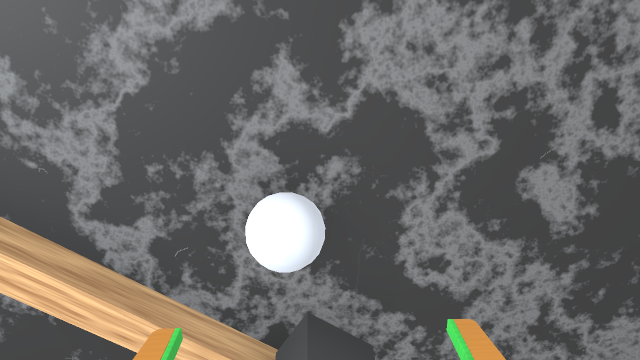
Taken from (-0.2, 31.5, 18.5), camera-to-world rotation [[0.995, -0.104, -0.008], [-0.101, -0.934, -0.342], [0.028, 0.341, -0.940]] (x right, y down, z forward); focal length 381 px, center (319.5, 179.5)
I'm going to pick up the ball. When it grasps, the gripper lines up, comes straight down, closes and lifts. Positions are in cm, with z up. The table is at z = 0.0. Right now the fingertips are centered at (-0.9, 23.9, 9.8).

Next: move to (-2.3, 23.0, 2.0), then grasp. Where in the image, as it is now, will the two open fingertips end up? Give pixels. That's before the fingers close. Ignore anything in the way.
(208, 235) and (363, 231)

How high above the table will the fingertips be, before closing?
2.0 cm

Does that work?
Yes

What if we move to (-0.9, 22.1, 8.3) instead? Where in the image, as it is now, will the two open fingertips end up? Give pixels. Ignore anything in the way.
(208, 344) and (431, 337)

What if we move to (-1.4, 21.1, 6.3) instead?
(211, 328) and (402, 321)

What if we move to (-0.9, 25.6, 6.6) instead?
(199, 225) and (416, 219)

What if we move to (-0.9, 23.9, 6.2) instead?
(212, 262) and (413, 257)
